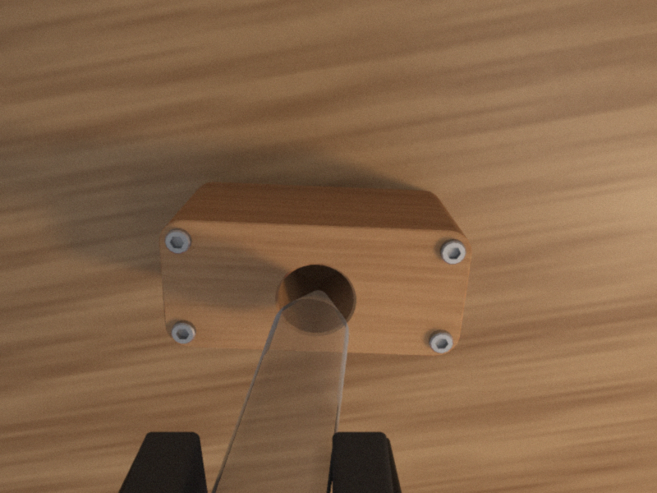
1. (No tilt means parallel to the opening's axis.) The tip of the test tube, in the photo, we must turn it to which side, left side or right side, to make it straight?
left
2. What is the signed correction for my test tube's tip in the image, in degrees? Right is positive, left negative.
-6°
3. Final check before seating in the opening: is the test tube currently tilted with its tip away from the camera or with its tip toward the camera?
It is tilted with its tip 4° toward the camera.
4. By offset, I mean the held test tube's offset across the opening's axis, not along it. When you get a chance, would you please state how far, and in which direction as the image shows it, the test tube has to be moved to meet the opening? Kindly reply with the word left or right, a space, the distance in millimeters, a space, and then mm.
left 0.8 mm
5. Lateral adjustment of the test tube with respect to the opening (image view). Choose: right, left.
Left
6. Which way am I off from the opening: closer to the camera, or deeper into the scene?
Closer to the camera.
